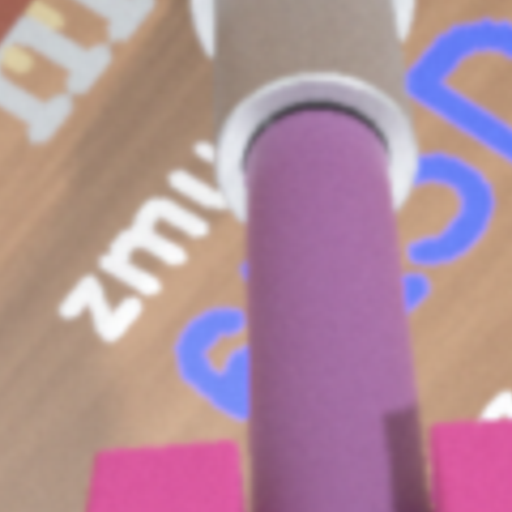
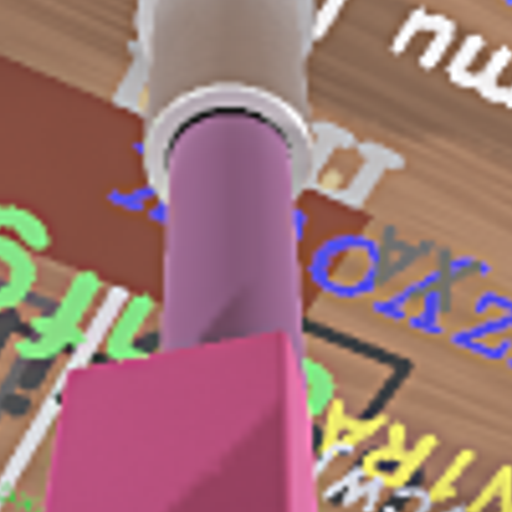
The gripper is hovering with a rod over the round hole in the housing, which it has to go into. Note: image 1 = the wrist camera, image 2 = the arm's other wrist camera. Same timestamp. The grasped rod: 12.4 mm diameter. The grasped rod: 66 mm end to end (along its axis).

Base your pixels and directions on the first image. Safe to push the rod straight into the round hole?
Yes. It's lined up and straight, so guide it straight in.
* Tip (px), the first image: (317, 174)
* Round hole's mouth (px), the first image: (316, 165)
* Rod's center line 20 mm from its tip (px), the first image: (326, 308)
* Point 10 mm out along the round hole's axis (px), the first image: (321, 228)
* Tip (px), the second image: (230, 166)
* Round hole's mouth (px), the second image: (228, 160)
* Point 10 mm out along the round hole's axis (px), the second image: (229, 215)
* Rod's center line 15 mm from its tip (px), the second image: (231, 253)
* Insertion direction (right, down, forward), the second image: [0.01, -0.56, 0.83]
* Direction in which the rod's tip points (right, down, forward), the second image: [0.01, -0.57, 0.82]
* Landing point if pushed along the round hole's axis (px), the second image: (230, 160)
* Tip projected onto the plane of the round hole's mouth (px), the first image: (316, 167)
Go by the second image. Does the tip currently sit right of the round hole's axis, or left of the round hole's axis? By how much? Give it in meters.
0.000 m
